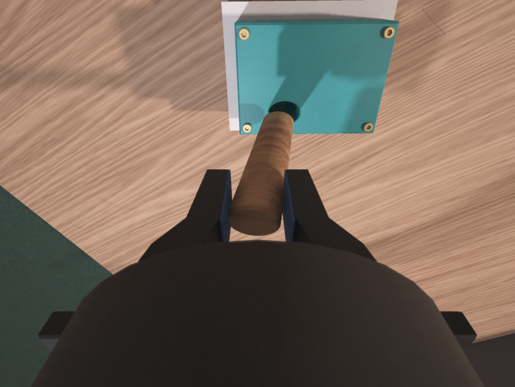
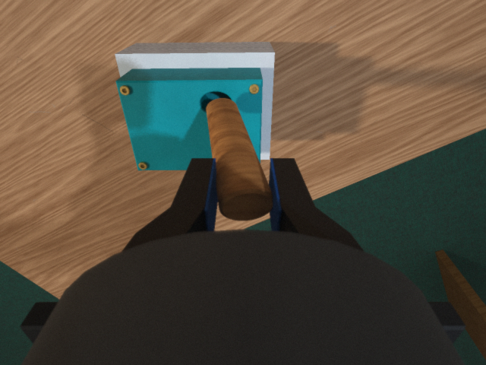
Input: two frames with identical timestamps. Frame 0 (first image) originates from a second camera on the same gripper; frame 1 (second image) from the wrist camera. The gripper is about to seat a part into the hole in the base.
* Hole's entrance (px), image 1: (283, 113)
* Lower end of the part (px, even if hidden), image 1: (278, 121)
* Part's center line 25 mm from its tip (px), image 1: (274, 137)
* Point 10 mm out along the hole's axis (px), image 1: (285, 118)
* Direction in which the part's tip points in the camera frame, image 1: [0.15, -0.56, 0.81]
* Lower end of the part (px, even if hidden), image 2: (221, 108)
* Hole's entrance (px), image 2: (216, 103)
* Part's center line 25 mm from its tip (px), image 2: (225, 123)
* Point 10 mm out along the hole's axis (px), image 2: (215, 108)
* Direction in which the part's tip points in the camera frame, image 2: [-0.15, -0.55, 0.82]
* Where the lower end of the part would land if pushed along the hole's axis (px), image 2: (222, 102)
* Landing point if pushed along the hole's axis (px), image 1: (277, 115)
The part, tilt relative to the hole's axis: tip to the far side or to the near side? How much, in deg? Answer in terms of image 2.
3° to the far side
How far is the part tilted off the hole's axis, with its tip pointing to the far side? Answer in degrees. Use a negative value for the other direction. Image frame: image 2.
3
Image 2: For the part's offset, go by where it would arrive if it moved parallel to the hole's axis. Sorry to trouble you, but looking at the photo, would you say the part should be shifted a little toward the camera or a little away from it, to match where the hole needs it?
away
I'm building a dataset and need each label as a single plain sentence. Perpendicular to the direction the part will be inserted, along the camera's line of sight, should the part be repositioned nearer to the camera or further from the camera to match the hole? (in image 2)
It should be repositioned further from the camera.
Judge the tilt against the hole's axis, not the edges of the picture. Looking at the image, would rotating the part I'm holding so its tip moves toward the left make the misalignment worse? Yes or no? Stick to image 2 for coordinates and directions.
Yes
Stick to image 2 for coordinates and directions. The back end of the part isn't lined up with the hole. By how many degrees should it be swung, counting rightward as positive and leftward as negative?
-8°
